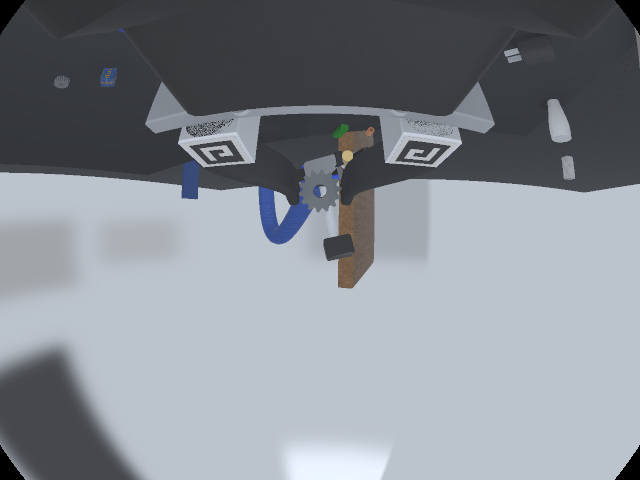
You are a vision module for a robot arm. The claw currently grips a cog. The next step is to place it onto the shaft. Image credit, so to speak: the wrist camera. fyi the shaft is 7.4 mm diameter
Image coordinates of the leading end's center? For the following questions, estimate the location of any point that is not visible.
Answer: (320, 190)
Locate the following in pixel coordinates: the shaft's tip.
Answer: (347, 155)
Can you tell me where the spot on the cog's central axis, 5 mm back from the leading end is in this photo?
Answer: (320, 191)
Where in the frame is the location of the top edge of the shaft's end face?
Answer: (347, 150)
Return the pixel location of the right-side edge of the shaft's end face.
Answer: (353, 155)
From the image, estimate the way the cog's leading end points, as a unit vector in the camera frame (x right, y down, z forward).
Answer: [0.00, -0.24, 0.97]
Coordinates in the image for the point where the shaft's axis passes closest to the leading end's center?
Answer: (348, 151)
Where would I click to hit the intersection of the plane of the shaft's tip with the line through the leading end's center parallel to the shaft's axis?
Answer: (323, 189)
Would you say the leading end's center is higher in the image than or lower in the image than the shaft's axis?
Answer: Lower
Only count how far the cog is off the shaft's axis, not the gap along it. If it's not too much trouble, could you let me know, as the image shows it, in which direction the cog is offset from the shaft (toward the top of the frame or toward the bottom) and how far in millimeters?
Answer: Toward the bottom of the frame, 23 mm
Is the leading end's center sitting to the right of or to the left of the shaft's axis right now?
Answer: Left
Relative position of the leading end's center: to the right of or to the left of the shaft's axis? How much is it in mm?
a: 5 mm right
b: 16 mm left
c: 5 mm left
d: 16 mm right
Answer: b
